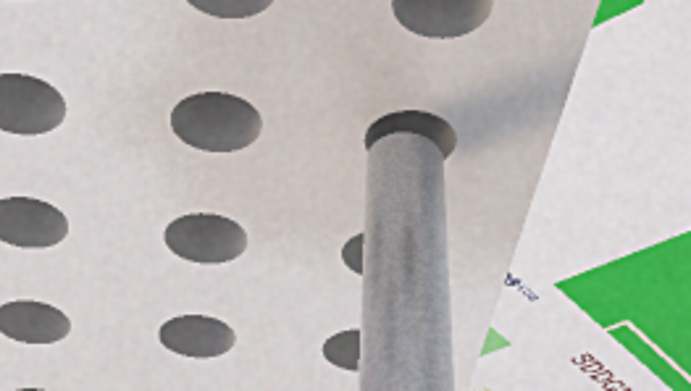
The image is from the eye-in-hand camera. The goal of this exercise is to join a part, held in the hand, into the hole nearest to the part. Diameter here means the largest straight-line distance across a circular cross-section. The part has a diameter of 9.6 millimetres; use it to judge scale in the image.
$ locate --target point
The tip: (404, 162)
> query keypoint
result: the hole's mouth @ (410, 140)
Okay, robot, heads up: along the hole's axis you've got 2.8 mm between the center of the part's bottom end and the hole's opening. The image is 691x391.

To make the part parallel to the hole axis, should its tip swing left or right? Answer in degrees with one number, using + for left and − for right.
1
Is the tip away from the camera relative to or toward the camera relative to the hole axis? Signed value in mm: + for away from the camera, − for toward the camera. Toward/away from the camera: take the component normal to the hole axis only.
1
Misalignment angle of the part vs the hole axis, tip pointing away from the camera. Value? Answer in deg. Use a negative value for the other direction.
9
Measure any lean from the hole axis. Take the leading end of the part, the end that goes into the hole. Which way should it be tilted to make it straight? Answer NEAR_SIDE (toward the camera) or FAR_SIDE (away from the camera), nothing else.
NEAR_SIDE
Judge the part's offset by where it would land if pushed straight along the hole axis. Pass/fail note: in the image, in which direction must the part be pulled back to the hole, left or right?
Right
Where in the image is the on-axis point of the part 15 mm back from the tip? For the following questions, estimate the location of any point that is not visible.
(405, 259)
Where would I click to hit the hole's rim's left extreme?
(364, 141)
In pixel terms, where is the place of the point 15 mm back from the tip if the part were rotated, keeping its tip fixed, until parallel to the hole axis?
(409, 274)
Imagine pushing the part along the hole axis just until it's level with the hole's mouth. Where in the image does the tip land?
(404, 143)
